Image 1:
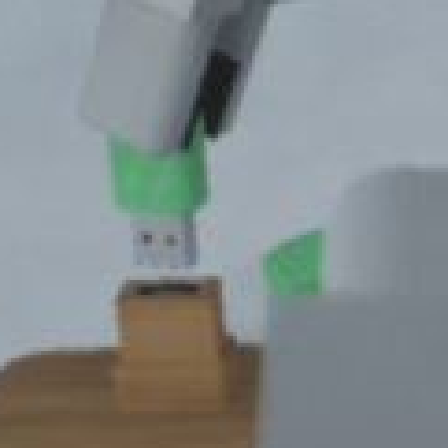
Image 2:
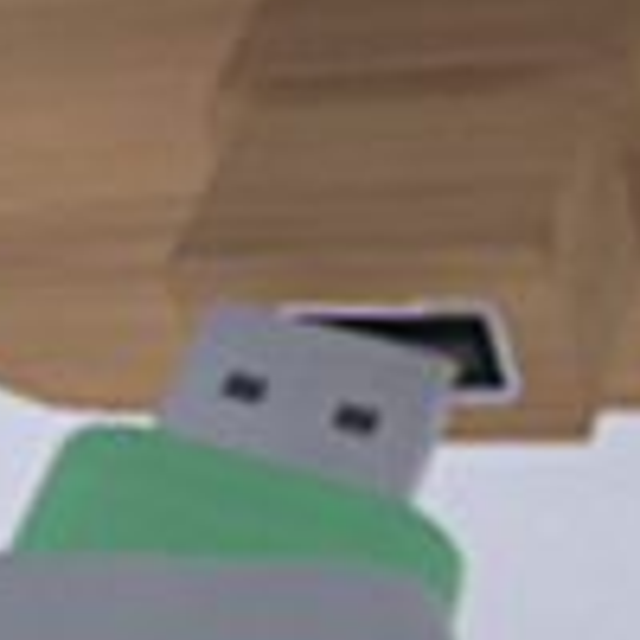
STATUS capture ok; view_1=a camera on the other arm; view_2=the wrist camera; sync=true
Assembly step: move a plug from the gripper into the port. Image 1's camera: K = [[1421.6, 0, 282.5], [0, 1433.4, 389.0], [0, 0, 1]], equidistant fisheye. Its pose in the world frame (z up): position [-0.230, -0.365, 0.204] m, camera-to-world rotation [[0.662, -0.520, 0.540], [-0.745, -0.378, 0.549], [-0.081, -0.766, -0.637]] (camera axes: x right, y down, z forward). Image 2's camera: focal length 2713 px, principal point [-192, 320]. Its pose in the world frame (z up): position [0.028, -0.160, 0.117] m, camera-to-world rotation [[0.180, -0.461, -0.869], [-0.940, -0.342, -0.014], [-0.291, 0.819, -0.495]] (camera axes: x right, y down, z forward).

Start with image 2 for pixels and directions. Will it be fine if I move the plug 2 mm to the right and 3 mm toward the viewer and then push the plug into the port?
Not yet. That move goes the wrong way. Turn the plug 21° anticlockwise, as seen from its tail end. Shift the plug 2 mm to the right and 3 mm away from the viewer. Then guide it straight in.
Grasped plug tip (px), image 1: [167, 263]
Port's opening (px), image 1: [168, 289]
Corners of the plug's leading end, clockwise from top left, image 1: [135, 264], [147, 257], [199, 262], [188, 270]
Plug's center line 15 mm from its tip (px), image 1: [160, 190]
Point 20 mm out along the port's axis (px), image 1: [158, 190]
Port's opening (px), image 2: [373, 353]
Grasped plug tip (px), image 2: [328, 358]
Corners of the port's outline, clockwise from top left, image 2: [239, 315], [488, 309], [511, 392], [267, 394]
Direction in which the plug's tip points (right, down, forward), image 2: [0.40, -0.63, 0.66]
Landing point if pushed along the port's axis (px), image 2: [351, 304]
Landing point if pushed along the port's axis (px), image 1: [169, 283]
